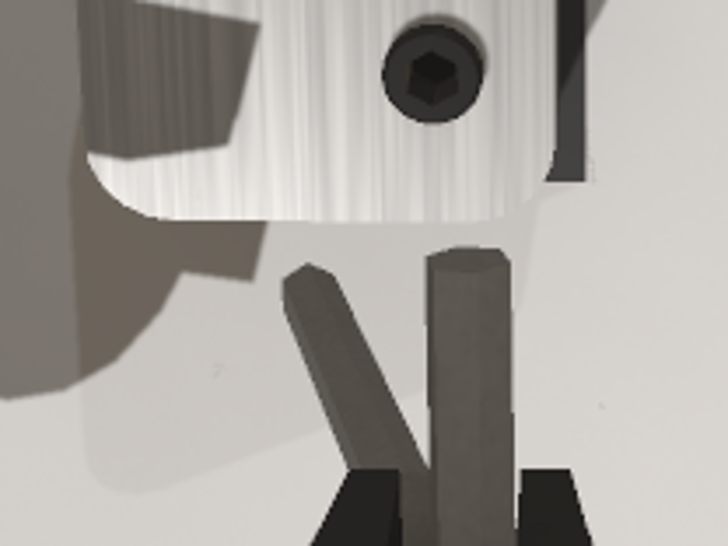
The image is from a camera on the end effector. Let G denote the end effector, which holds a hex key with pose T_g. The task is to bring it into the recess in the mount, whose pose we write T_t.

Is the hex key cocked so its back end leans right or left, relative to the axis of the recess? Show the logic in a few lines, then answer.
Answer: Leading end at (308,290)
30 mm back along its center line: (381,455)
If it were straight, that would be at (240,523)
The difference has a component of 119.5 px right
At about 17.58 px/mm, that's 119.5 / 17.58 = 6.8 mm
Its back end leans asin(6.8 / 30) = 13° that way, so its leading end points left
=> Right
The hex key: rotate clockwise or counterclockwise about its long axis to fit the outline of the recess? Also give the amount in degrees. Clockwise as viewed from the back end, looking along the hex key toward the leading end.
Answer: 0 deg
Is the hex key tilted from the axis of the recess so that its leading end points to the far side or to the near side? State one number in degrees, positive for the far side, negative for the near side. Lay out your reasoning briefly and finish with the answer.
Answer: Leading end at (308,290)
30 mm back along its center line: (381,455)
If it were straight, that would be at (240,523)
The difference has a component of 86.9 px to the near side
At about 15.76 px/mm, that's 86.9 / 15.76 = 5.5 mm
Its back end leans asin(5.5 / 30) = 11° that way, so its leading end points to the far side
=> +11
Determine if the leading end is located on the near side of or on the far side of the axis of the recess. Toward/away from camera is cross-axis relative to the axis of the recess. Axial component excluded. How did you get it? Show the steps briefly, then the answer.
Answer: Leading end at (308,290), recess at (431,78)
Gap along the axis ≈ 29.1 mm
Pushed straight in, it lands at (354,130)
Its miss has a component of 69.4 px to the far side
Scale that way ≈ 11.71 px/mm
Offset = 69.4 / 11.71 = 5.9 mm
=> Far side
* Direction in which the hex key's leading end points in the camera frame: [-0.24, -0.12, 0.96]
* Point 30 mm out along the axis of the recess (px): (396,236)
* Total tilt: 17 deg
